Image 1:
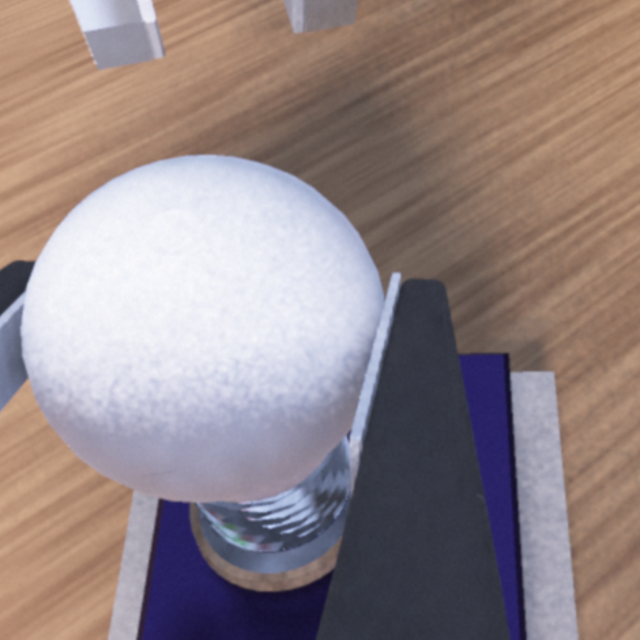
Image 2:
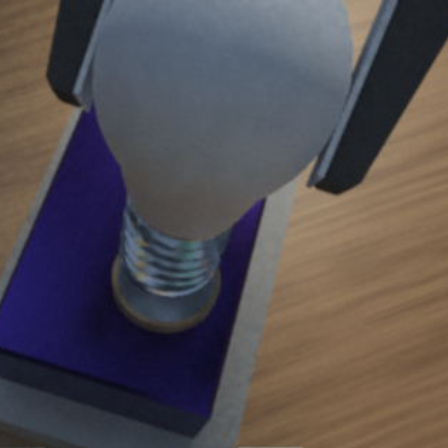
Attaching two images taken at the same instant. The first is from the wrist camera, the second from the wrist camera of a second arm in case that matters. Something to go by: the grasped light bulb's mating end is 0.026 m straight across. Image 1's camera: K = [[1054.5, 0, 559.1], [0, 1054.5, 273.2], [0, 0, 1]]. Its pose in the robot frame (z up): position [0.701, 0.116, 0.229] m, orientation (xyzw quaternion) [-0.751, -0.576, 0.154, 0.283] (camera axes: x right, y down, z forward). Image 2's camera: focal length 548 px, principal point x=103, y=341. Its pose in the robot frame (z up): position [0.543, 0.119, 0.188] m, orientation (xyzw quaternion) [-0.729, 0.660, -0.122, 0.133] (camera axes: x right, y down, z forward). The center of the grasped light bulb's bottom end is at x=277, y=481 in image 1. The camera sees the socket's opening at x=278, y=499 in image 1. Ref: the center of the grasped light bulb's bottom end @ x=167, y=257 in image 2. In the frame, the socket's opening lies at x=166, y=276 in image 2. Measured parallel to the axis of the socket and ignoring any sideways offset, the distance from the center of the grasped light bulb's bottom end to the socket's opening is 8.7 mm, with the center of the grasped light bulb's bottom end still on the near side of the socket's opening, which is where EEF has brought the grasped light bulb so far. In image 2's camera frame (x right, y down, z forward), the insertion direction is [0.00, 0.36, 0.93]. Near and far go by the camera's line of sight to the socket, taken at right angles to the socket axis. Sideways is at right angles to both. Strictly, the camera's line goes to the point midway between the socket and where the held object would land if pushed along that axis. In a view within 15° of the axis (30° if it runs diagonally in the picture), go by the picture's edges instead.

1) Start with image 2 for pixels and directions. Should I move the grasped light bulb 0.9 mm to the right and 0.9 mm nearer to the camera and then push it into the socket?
No. Swing the grasped light bulb's back end 5° nearer to the camera, pivoting on its leading end. Then make that move, and push it straight in.
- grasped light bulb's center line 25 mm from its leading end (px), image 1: x=252, y=420
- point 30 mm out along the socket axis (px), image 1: x=255, y=414
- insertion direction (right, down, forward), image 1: [-0.09, 0.60, 0.79]
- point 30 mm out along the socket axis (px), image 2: x=180, y=214
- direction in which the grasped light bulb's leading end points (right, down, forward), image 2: [-0.05, 0.43, 0.90]
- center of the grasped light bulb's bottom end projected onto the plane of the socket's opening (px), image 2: x=163, y=273
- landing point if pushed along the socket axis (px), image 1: x=283, y=503
